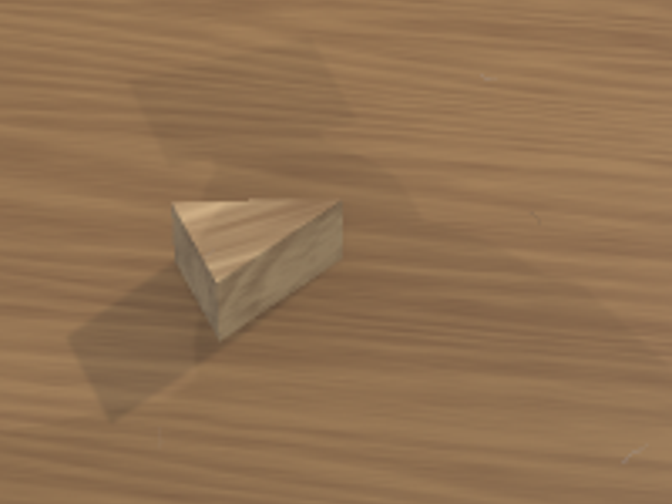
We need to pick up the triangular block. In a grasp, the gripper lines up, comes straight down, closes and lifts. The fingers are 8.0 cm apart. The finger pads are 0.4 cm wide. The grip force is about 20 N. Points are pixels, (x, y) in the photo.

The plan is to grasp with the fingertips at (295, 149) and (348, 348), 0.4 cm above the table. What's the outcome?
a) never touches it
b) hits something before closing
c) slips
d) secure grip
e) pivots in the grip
d
